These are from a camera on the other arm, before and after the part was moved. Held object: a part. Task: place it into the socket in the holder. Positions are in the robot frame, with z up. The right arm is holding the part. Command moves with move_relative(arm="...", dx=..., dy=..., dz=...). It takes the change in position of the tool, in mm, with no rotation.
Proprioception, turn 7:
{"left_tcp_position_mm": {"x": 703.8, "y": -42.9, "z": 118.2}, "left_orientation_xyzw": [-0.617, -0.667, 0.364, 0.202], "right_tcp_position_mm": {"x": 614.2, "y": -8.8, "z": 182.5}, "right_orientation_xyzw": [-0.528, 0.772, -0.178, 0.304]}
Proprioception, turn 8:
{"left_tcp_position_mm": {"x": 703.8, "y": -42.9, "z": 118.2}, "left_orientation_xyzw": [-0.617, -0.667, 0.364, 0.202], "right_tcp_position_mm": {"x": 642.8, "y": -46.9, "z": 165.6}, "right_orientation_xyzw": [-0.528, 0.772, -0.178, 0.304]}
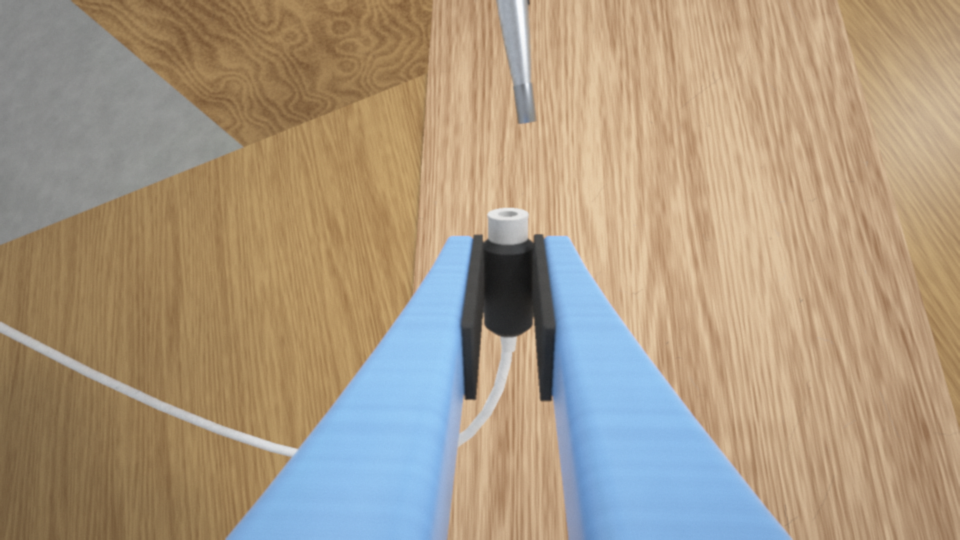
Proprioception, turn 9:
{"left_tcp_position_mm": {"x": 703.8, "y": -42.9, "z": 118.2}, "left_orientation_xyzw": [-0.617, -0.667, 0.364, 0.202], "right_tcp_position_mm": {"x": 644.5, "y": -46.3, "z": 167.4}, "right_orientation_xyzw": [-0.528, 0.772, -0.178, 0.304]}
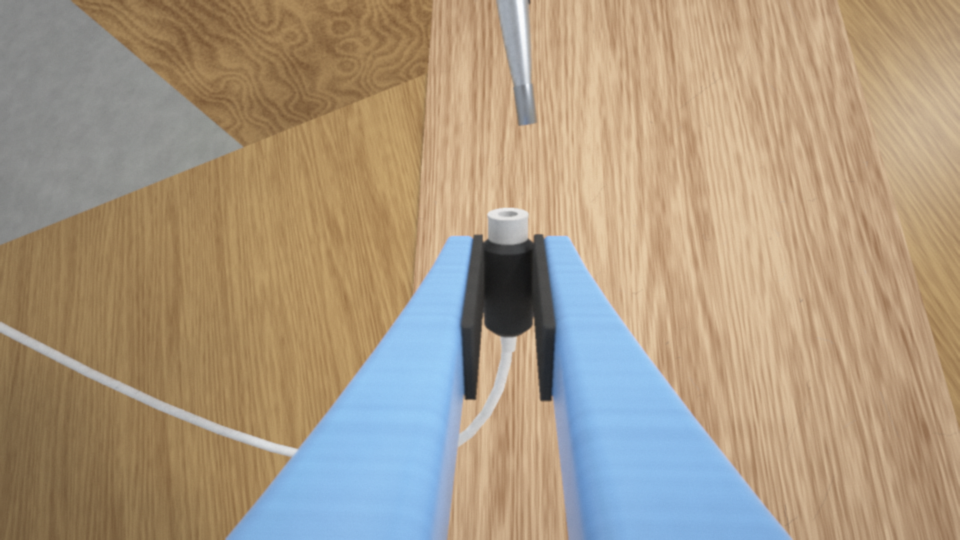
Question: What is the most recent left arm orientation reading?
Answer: [-0.617, -0.667, 0.364, 0.202]
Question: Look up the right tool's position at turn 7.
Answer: {"x": 614.2, "y": -8.8, "z": 182.5}
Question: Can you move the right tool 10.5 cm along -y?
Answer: move_relative(arm="right", dx=0.0, dy=-105.0, dz=0.0)
